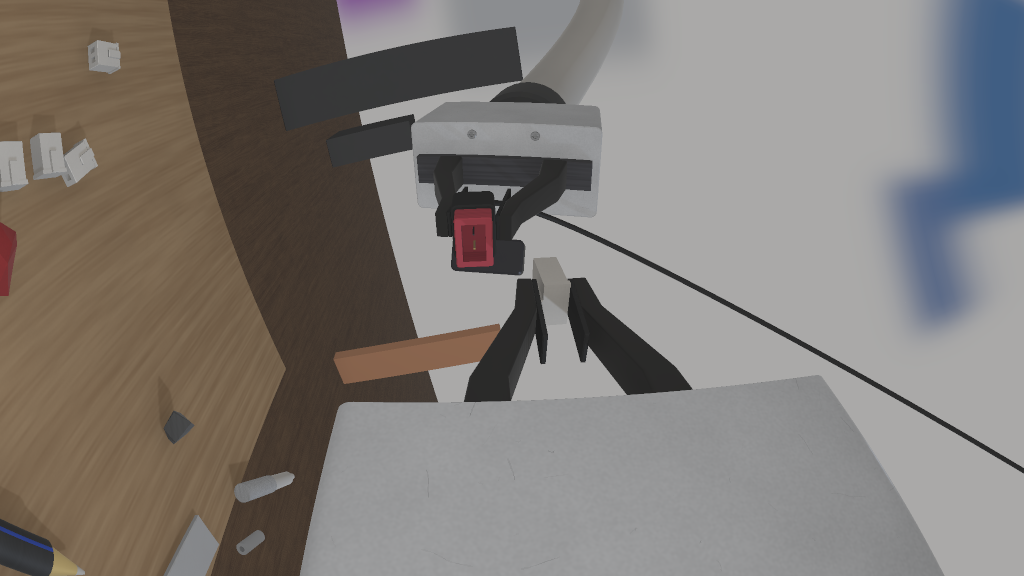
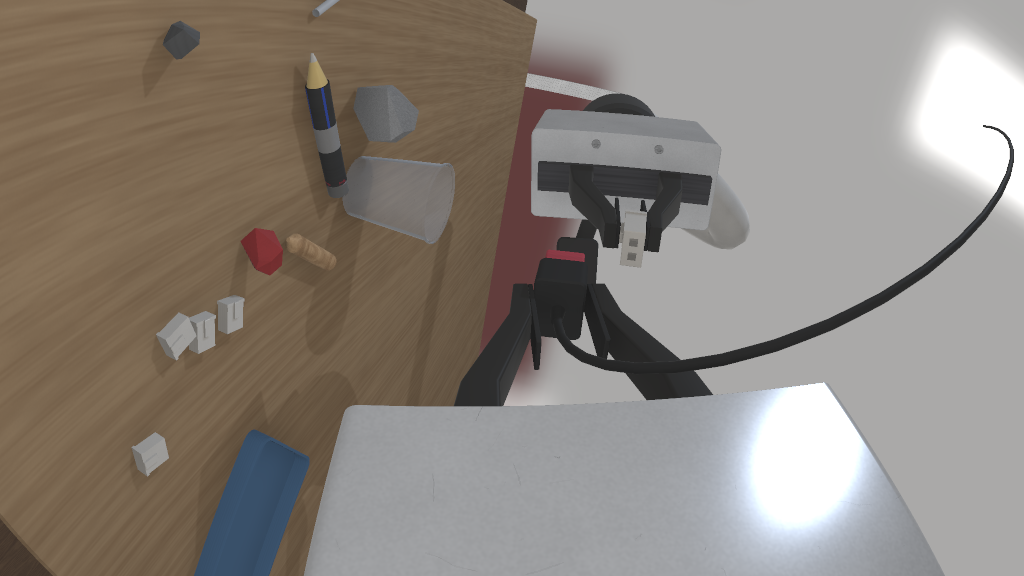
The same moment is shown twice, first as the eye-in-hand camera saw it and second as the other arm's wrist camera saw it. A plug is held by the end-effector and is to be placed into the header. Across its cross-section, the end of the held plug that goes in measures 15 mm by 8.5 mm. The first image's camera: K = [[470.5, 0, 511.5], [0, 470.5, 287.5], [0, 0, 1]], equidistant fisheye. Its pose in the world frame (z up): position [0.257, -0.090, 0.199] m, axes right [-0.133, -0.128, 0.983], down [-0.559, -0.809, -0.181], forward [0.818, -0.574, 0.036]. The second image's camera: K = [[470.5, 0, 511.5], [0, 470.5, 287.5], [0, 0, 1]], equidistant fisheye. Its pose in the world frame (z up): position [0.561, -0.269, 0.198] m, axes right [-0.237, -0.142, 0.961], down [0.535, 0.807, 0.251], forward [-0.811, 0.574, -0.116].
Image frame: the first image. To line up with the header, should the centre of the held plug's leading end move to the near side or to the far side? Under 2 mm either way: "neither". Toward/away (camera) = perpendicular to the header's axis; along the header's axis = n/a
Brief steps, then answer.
Leading end at (543, 274), header at (474, 243)
Gap along the axis ≈ 9.5 mm
Pushed straight in, it lands at (540, 262)
Its miss has a component of 26.6 px to the far side
Scale that way ≈ 2.31 px/mm
Offset = 26.6 / 2.31 = 11.5 mm
Final answer: near side
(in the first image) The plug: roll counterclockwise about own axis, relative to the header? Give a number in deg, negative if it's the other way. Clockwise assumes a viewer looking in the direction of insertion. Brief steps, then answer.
Across its leading end, its midline runs from (532, 275) to (554, 274)
Matched to the header, that would run from (532, 275) to (554, 273)
So it's rolled about 2° clockwise
Final answer: -2
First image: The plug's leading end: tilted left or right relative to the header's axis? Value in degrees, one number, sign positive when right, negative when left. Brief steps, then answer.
Leading end at (543, 274)
10 mm back along its center line: (549, 289)
If it were straight, that would be at (547, 289)
The difference has a component of 2.5 px right
At about 2.83 px/mm, that's 2.5 / 2.83 = 0.9 mm
Its back end leans asin(0.9 / 10) = 5° that way, so its leading end points left
Final answer: -5
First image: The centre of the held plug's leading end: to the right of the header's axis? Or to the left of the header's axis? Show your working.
Leading end at (543, 274), header at (474, 243)
Gap along the axis ≈ 9.5 mm
Pushed straight in, it lands at (540, 262)
Its miss has a component of 63.8 px right
Scale that way ≈ 2.64 px/mm
Offset = 63.8 / 2.64 = 24.2 mm
Final answer: right
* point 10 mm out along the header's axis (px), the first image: (473, 256)
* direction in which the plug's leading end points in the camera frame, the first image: [-0.15, -0.54, 0.83]
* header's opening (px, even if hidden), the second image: (563, 275)
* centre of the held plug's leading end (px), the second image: (632, 249)
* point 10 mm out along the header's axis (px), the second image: (565, 262)
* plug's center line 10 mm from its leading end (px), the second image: (633, 238)
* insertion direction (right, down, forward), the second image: [-0.17, 0.52, -0.83]
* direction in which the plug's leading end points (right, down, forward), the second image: [-0.26, 0.51, -0.82]
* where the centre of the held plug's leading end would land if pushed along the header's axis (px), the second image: (633, 261)
